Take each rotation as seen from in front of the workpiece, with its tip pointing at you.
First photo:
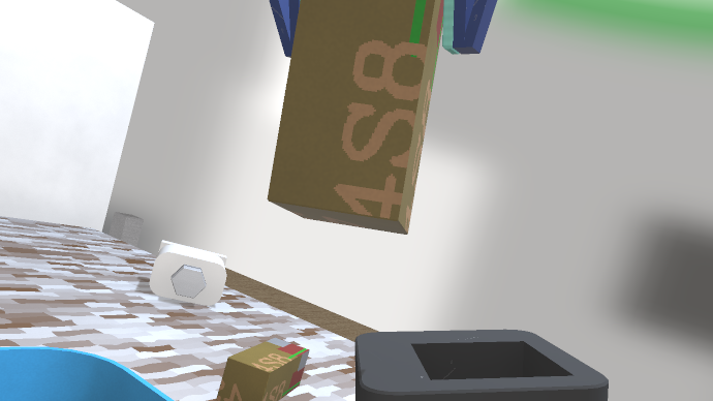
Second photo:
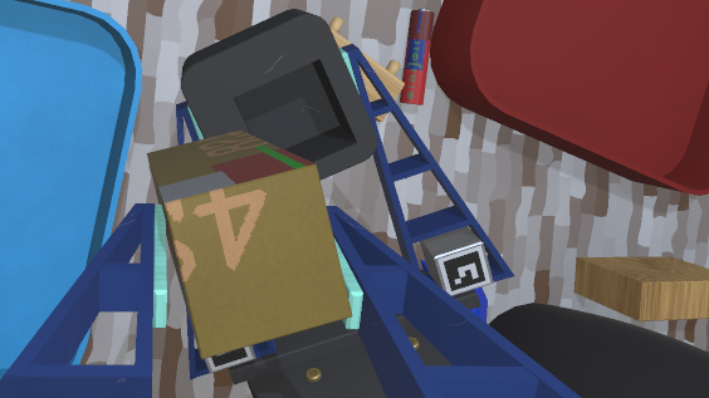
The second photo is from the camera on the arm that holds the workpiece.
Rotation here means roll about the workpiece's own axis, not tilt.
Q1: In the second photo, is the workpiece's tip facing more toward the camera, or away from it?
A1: Away
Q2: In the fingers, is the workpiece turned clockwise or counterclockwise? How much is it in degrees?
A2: 15° clockwise
